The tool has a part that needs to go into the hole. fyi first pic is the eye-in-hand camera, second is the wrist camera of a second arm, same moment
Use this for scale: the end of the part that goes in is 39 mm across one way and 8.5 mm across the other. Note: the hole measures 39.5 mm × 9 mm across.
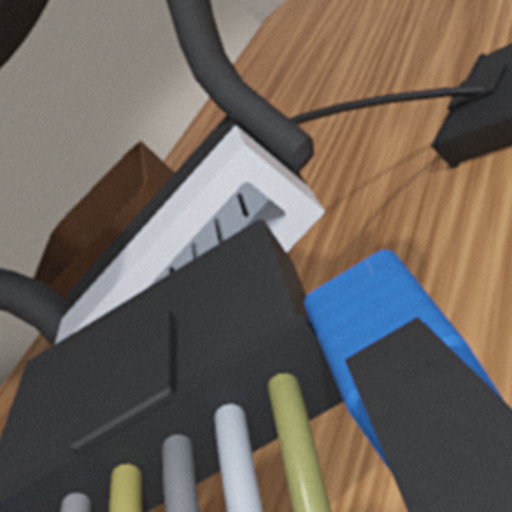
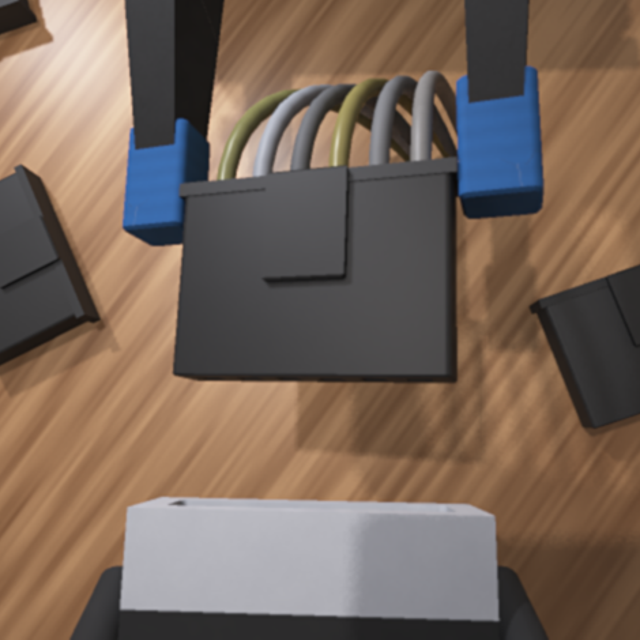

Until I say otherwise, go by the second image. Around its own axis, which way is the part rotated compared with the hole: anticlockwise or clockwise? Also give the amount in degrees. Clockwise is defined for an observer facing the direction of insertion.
clockwise, 16°

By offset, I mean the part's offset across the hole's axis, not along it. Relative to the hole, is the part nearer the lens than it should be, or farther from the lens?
Nearer

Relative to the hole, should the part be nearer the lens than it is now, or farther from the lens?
Farther
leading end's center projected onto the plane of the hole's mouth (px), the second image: (308,509)
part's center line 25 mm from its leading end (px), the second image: (317,207)
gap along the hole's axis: 17.3 mm
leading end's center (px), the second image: (310,379)

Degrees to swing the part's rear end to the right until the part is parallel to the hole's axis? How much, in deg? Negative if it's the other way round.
-1
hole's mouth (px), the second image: (311,505)
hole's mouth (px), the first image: (185,285)
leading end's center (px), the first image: (157,314)
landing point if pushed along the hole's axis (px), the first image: (157,262)
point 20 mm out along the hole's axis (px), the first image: (191,352)
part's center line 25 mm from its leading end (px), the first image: (152,437)
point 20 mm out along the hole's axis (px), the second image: (313,365)
